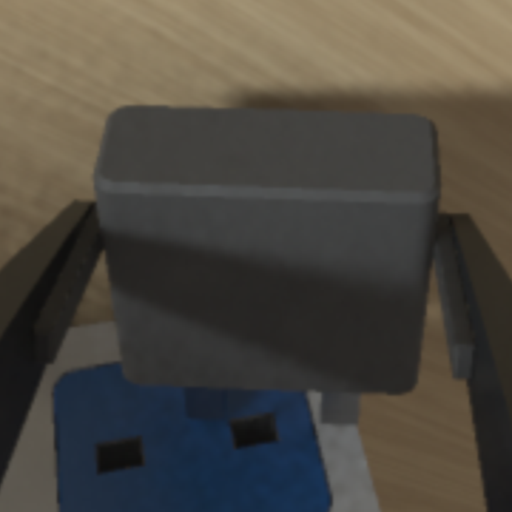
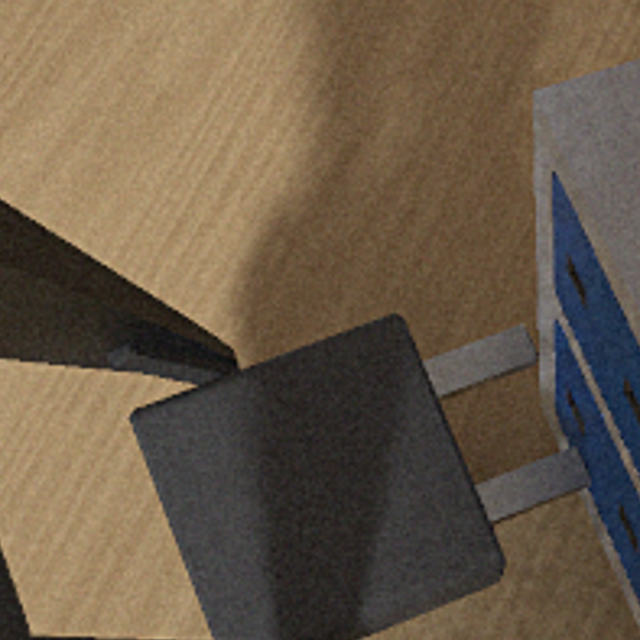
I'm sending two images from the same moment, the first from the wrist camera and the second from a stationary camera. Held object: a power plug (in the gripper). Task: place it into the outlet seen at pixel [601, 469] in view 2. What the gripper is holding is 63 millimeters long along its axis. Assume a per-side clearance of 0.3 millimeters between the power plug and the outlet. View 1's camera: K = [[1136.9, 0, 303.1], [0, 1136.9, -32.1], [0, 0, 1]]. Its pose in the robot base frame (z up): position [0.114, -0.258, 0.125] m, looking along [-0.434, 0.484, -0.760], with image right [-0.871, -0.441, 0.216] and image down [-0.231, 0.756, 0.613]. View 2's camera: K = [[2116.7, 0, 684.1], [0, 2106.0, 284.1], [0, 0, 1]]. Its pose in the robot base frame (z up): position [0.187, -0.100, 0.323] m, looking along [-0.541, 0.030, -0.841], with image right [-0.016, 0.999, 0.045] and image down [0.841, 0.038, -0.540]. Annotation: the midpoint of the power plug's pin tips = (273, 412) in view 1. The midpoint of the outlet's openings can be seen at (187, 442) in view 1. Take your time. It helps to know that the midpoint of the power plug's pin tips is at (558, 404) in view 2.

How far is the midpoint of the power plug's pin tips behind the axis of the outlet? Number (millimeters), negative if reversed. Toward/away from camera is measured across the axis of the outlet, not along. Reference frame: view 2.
7.9
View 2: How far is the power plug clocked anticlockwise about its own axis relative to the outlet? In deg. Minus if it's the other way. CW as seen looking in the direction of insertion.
-15
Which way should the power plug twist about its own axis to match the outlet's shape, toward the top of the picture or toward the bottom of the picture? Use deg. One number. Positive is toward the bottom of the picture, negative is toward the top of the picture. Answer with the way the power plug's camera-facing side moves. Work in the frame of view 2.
-15
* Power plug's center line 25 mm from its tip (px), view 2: (412, 460)
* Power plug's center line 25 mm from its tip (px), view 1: (271, 321)
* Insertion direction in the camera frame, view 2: [0.92, -0.31, 0.25]
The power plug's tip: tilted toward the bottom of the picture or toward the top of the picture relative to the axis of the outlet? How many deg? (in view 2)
2° up
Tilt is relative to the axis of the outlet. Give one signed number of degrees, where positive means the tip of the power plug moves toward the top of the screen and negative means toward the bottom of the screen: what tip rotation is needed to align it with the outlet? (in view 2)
-2
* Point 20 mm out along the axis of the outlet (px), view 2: (481, 511)
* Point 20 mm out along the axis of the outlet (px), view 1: (186, 373)
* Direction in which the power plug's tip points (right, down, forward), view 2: [0.90, -0.35, 0.25]
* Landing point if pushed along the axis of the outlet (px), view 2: (568, 400)
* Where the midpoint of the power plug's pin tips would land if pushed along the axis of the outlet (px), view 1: (272, 418)
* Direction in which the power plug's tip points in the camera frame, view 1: [-0.01, 0.79, 0.61]
